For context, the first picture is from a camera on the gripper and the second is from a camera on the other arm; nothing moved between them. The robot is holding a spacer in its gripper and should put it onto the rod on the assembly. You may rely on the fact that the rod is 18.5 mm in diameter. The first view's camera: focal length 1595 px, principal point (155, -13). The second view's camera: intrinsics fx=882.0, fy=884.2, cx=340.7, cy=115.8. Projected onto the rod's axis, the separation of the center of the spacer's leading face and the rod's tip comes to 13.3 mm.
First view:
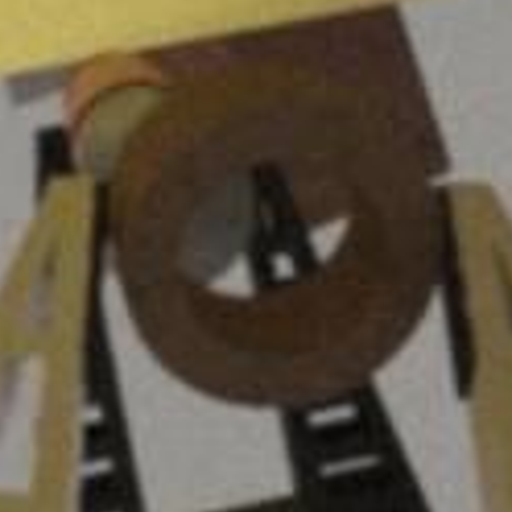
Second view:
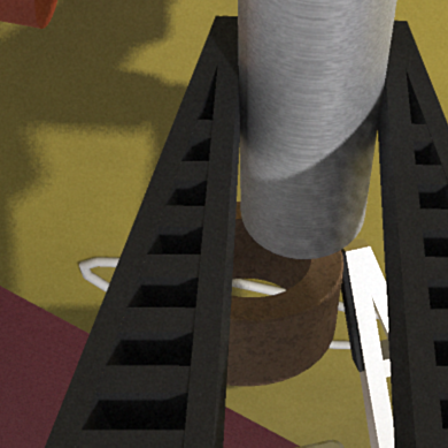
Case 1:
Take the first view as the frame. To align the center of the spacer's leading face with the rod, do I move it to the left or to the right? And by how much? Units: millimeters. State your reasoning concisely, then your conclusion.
Leading end at (254, 204), rod at (168, 208)
Gap along the axis ≈ 13.3 mm
Pushed straight on, it lands at (239, 187)
Its miss has a component of 70.9 px to the right
Scale that way ≈ 9.34 px/mm
Offset = 70.9 / 9.34 = 7.6 mm
Final answer: 7.6 mm left

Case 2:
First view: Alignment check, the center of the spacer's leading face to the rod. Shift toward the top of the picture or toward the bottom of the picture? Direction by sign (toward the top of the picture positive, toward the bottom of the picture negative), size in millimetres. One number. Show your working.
Leading end at (254, 204), rod at (168, 208)
Gap along the axis ≈ 13.3 mm
Pushed straight on, it lands at (239, 187)
Its miss has a component of 21.0 px toward the top of the picture
Scale that way ≈ 9.38 px/mm
Offset = 21.0 / 9.38 = 2.2 mm
Final answer: -2.2

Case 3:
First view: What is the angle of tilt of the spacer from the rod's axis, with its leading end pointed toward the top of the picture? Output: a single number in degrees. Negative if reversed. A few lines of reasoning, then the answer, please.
Leading end at (254, 204)
10 mm back along its center line: (277, 245)
If it were straight, that would be at (268, 219)
The difference has a component of 27.3 px toward the bottom of the picture
At about 10.83 px/mm, that's 27.3 / 10.83 = 2.5 mm
Its back end leans asin(2.5 / 10) = 14° that way, so its leading end points toward the top of the picture
Final answer: 14

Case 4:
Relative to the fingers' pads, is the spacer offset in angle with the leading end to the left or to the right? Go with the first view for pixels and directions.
Left

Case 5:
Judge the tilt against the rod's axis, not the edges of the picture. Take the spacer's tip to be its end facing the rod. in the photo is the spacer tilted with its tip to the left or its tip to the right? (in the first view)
left

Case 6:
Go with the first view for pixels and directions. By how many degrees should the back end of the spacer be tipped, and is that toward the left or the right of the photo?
5°, toward the left.
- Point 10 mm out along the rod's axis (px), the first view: (175, 222)
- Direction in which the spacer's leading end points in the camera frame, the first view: [-0.15, -0.25, 0.96]
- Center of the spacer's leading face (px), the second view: (250, 255)
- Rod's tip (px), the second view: (303, 207)
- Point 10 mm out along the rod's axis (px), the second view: (300, 247)
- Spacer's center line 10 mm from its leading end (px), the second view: (247, 302)
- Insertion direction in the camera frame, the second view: [0.07, -0.70, -0.71]
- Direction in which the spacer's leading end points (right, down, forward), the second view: [0.10, -0.86, -0.50]
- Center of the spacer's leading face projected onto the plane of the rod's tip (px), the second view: (250, 203)

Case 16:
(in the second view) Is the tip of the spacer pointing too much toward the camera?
No

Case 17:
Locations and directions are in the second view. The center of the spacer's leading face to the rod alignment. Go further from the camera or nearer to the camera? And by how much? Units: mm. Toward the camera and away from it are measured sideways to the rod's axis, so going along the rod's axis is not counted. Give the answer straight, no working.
0.6 mm nearer

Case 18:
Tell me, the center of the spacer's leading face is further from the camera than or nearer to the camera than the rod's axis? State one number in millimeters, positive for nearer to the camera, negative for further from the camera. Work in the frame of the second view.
-0.6
